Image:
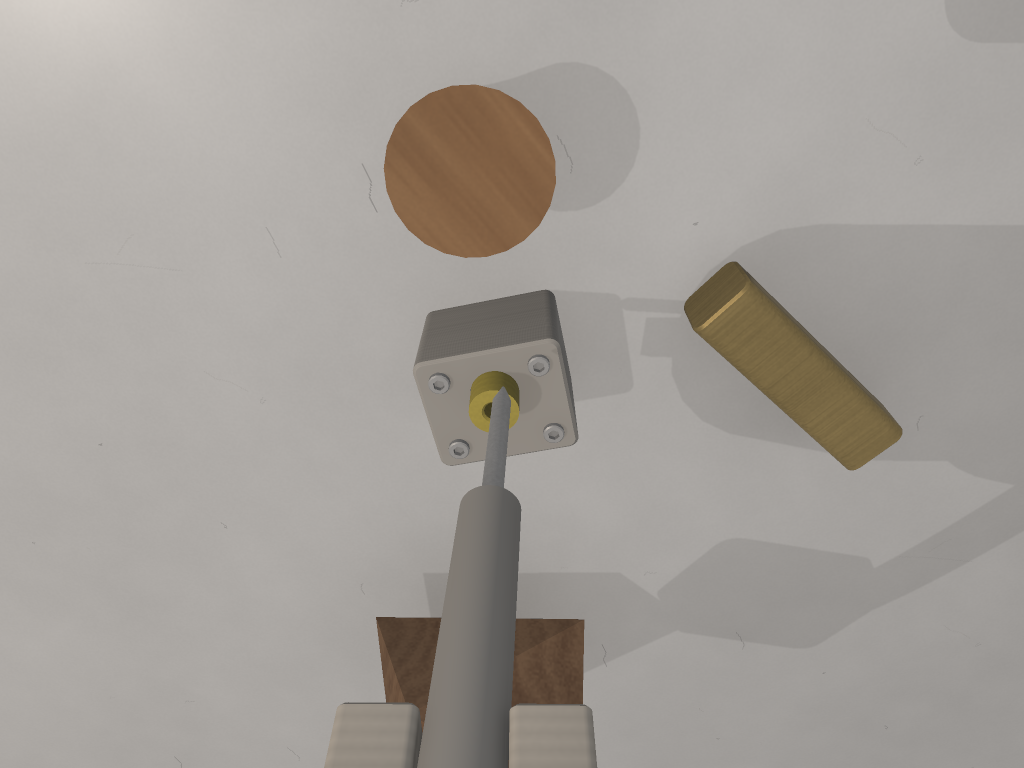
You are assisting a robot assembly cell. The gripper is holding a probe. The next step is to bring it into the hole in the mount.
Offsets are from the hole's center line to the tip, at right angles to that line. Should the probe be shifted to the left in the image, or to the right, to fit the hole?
It should be shifted to the left.
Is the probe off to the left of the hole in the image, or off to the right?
It's off to the right.
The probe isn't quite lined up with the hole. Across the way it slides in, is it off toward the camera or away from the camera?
toward
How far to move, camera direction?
12 mm away from the camera.
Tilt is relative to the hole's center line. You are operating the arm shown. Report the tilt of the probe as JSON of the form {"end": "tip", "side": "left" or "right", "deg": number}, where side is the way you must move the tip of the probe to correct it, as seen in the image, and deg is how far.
{"end": "tip", "side": "left", "deg": 2}
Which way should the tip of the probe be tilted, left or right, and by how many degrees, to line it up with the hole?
Left, 2 degrees
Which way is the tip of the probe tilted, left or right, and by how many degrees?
Right, 2 degrees
